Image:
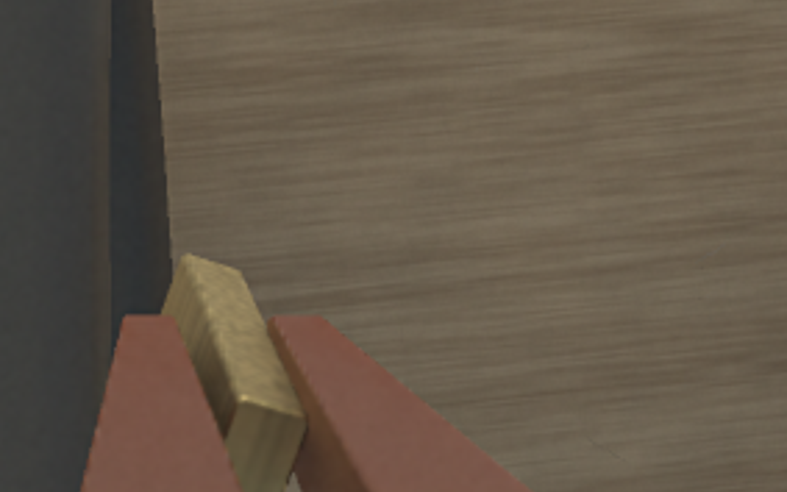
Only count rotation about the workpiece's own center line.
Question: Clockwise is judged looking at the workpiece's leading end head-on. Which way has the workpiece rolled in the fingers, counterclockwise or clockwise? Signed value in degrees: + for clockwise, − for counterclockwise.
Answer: -18
